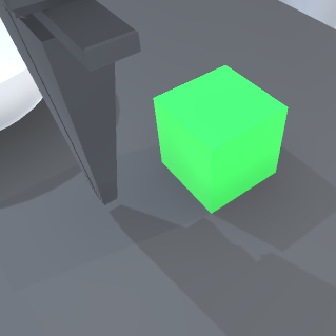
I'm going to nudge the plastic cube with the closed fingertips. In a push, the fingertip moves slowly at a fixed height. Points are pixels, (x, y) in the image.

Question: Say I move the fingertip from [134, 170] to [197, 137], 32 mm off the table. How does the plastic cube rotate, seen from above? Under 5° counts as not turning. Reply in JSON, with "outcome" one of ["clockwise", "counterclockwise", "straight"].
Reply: {"outcome": "straight"}
